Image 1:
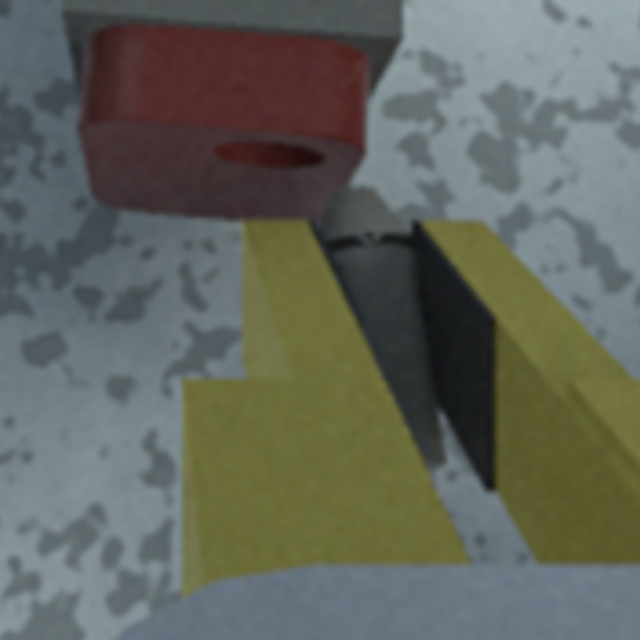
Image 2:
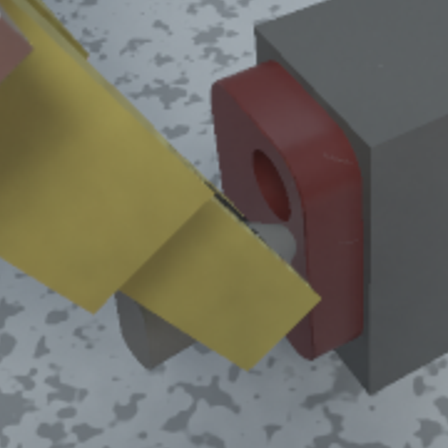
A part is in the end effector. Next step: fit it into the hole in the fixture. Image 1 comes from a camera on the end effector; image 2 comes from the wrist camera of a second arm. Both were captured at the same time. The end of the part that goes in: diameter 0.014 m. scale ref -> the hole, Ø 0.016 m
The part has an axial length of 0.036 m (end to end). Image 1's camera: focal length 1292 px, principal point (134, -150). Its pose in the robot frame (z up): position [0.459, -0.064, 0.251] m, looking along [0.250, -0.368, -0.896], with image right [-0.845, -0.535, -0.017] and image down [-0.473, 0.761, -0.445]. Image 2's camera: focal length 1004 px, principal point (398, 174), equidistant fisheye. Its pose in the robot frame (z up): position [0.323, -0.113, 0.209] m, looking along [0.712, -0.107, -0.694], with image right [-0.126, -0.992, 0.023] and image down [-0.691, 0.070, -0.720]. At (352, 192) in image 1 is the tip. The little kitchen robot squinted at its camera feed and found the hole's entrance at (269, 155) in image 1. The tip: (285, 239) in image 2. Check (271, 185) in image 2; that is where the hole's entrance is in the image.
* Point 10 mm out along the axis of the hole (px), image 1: (266, 227)
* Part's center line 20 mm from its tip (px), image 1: (376, 340)
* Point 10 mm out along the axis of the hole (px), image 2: (227, 204)
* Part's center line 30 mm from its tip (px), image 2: (159, 312)
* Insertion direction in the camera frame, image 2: [0.83, -0.38, 0.42]
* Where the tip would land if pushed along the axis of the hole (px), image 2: (302, 231)
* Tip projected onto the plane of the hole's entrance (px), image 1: (353, 167)

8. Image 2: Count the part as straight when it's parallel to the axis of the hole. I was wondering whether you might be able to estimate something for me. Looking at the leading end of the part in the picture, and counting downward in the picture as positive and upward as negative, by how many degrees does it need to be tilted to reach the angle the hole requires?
+4°

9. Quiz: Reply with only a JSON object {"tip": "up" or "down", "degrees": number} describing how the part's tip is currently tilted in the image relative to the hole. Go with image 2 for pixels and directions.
{"tip": "up", "degrees": 4}

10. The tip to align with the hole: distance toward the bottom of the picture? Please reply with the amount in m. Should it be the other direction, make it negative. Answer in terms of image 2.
-0.0109

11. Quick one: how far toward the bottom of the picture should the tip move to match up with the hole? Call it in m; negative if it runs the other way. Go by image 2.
-0.0109

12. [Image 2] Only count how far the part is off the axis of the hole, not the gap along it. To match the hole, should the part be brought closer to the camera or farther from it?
Farther

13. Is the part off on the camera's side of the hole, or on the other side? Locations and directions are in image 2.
the camera's side

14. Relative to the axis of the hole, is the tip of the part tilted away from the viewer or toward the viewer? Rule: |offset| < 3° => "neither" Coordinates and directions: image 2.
Away

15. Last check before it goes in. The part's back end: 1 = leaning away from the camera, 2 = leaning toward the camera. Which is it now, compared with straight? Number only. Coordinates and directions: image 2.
2
